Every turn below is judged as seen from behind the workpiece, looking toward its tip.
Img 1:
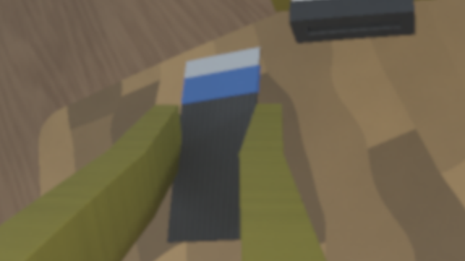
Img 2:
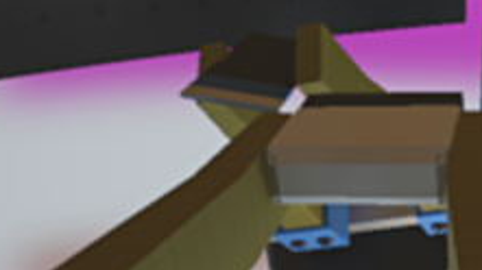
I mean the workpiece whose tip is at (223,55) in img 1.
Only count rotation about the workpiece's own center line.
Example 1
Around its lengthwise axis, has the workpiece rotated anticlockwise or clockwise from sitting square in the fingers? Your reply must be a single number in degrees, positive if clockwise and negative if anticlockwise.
-19

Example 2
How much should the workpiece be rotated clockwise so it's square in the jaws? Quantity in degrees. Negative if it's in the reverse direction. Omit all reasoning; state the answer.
+19
